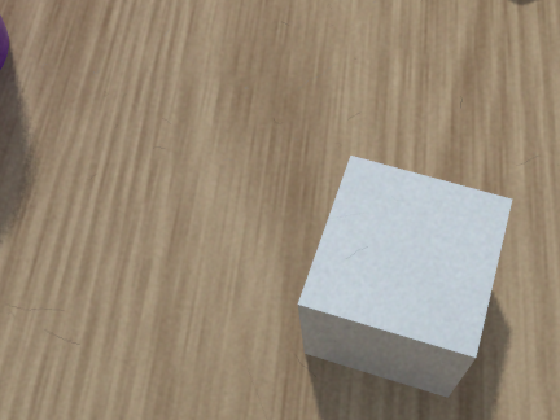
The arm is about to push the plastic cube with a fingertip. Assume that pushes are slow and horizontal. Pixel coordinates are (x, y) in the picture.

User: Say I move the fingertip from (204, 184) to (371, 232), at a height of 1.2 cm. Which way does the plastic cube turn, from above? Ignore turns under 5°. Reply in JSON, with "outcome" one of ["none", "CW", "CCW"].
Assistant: {"outcome": "CW"}
